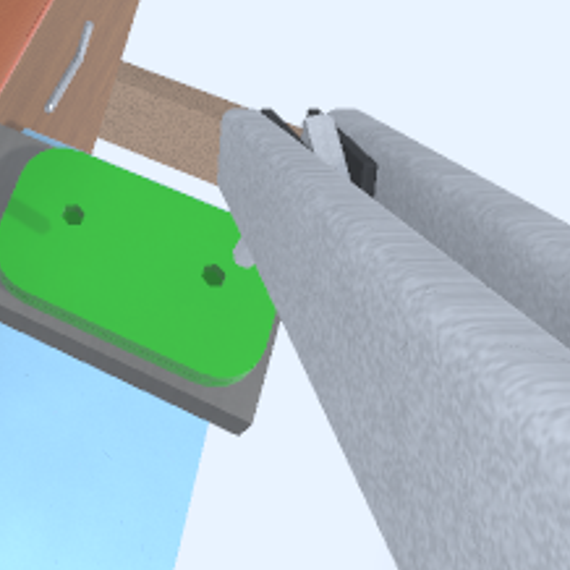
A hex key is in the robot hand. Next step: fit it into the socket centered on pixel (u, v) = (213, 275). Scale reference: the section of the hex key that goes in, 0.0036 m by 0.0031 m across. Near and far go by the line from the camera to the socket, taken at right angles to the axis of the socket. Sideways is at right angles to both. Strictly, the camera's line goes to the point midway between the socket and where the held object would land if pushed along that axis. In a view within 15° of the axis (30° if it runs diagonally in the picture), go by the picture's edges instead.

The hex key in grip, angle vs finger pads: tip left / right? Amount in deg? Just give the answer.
right, 5°

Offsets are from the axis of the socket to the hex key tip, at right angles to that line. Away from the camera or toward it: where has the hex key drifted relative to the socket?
Toward it

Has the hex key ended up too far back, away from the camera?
No

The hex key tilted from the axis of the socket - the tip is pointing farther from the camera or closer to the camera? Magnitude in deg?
0°
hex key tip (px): [244, 257]
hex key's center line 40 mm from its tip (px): [309, 153]
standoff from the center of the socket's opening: 40 mm
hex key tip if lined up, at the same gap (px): [257, 198]
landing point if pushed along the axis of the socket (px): [201, 326]
